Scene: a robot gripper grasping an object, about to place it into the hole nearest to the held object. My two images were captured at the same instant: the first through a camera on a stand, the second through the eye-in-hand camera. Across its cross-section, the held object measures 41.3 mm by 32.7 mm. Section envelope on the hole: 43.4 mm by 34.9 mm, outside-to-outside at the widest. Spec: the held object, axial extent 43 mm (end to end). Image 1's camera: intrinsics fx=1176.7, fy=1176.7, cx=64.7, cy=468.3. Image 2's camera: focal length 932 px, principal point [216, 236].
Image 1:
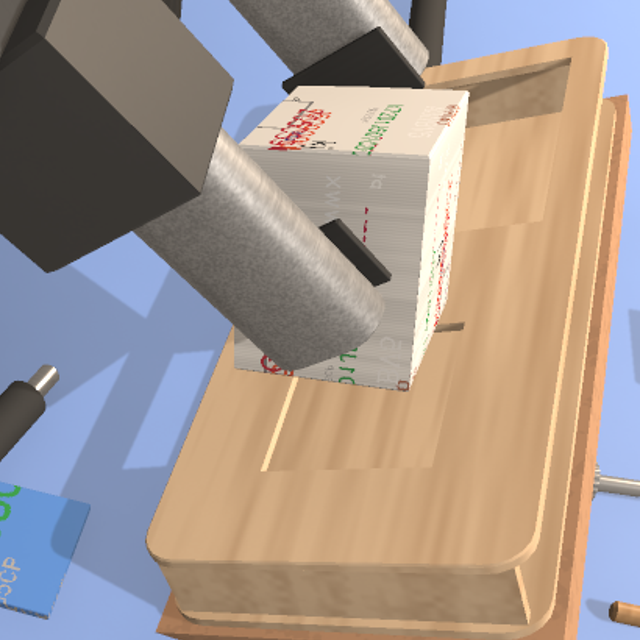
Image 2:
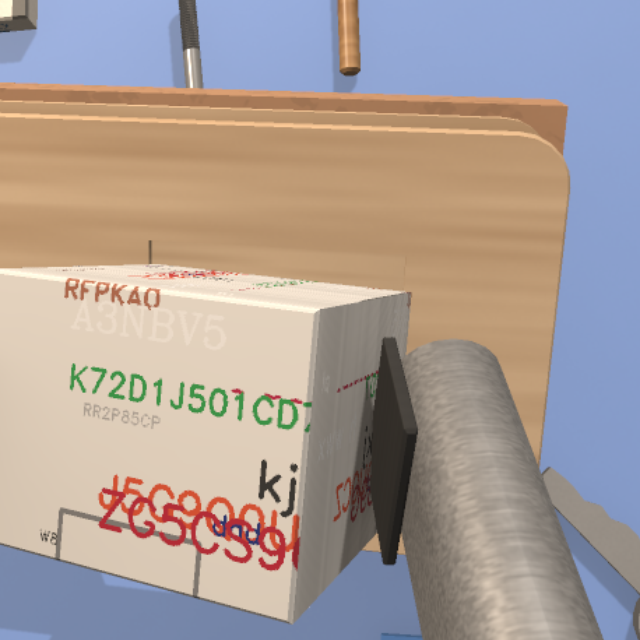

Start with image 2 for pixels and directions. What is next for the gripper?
Tilt the object's tail end 18° to the right and 10° away from the viewer, pivoting on its leading end. Move the object 1.5 mm to the left and 1.0 mm away from the viewer. Then guide it straight in.
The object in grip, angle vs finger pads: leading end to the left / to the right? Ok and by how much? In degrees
Right, 24°
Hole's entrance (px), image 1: [364, 395]
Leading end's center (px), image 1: [344, 334]
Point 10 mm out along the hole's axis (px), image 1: [352, 359]
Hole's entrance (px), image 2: [271, 344]
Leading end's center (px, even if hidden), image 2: [269, 383]
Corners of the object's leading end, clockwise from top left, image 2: [162, 267], [408, 295], [389, 512], [145, 461]
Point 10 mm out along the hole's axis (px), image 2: [264, 366]
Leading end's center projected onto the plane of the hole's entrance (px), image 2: [281, 342]
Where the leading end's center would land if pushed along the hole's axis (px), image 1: [365, 400]
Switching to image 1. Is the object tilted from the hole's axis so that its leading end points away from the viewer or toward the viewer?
Toward
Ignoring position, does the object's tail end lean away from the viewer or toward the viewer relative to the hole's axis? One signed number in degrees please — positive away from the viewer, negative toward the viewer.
9
